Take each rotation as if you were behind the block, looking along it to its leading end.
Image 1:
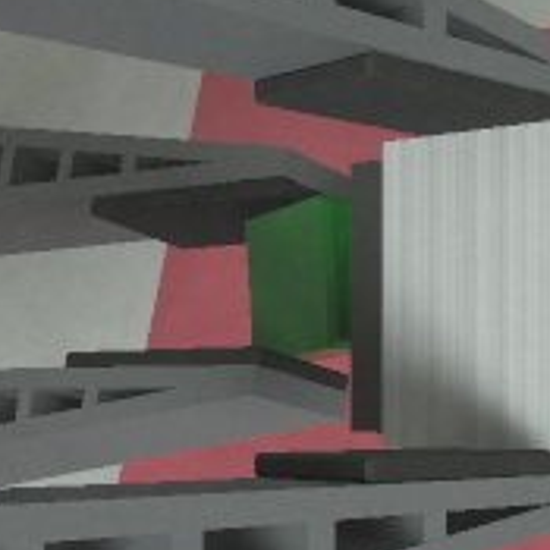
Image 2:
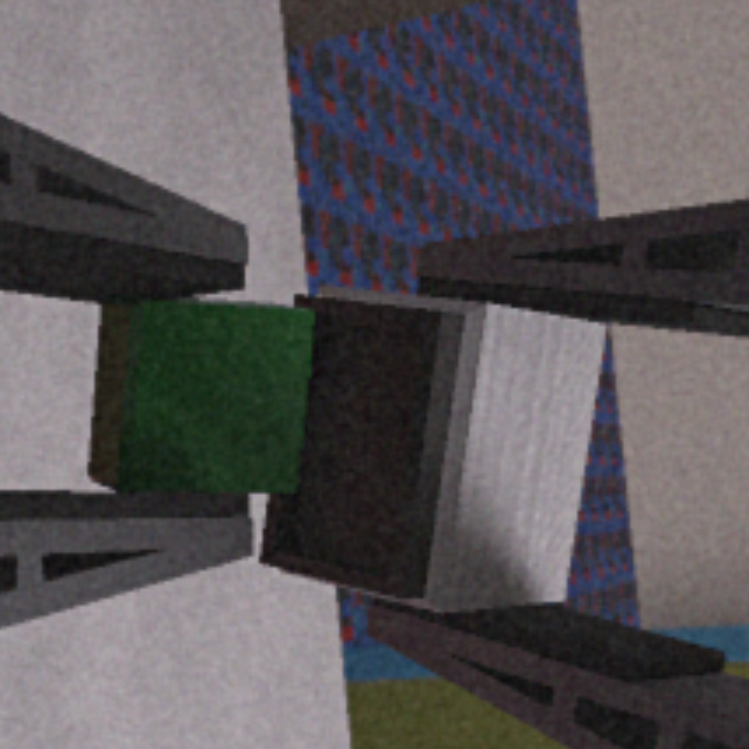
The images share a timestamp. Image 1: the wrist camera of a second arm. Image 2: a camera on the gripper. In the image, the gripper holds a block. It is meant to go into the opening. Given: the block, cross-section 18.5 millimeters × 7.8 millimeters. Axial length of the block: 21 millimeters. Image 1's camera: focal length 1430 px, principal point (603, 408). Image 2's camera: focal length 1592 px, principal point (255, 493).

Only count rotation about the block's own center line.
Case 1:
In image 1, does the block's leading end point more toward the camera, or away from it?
Toward
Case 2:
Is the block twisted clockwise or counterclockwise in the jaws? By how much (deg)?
12° clockwise
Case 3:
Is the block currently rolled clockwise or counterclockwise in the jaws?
Clockwise
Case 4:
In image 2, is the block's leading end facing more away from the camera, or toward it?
Away
